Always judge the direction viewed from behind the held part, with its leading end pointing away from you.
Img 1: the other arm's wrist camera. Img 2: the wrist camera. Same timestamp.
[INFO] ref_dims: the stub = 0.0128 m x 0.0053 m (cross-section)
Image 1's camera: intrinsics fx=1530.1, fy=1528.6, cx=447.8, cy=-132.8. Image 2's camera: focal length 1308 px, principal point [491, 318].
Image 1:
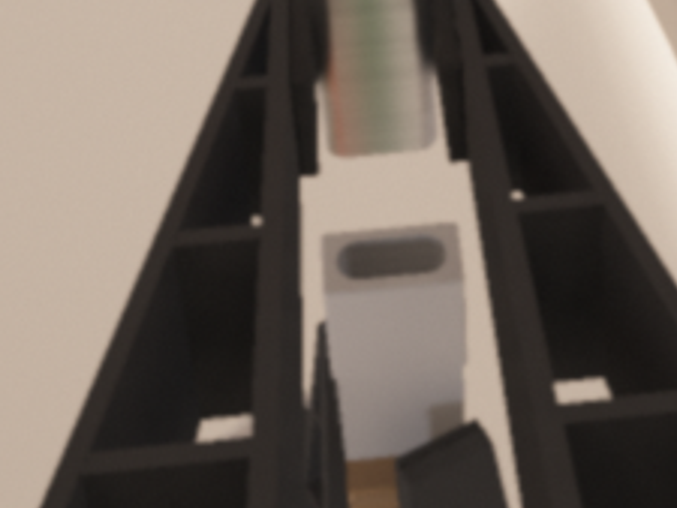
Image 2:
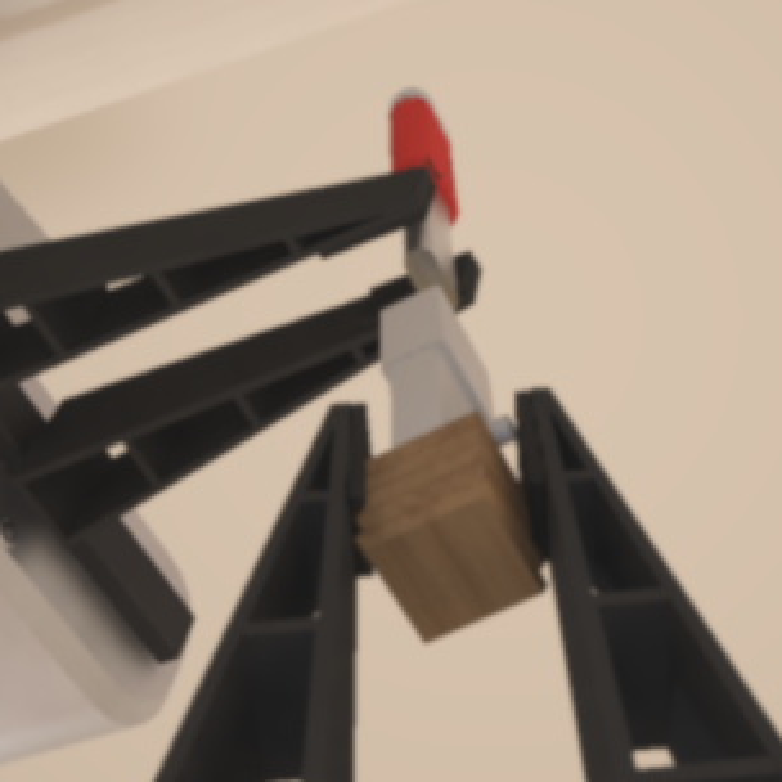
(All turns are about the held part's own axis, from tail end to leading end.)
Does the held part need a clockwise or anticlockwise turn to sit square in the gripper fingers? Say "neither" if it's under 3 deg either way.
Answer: clockwise
